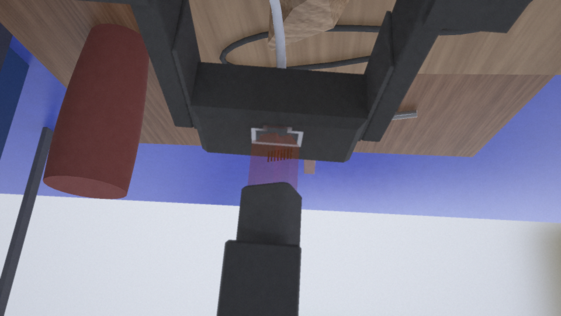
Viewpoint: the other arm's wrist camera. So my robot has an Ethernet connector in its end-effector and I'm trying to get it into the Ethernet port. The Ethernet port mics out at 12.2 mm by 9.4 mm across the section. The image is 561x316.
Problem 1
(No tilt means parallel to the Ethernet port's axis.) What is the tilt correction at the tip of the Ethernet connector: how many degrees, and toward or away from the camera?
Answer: 3° toward the camera
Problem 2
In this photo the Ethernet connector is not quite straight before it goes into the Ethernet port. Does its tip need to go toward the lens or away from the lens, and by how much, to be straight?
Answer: Toward the lens, 3°
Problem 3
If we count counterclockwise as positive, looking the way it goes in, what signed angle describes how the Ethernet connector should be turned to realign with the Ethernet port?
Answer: -24°
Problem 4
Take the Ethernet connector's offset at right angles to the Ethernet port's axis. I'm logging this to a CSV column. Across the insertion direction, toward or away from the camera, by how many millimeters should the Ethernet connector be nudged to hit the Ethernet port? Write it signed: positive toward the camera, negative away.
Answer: -2.1
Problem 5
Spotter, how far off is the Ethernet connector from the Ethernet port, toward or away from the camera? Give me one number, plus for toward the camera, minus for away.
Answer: +2.1 mm
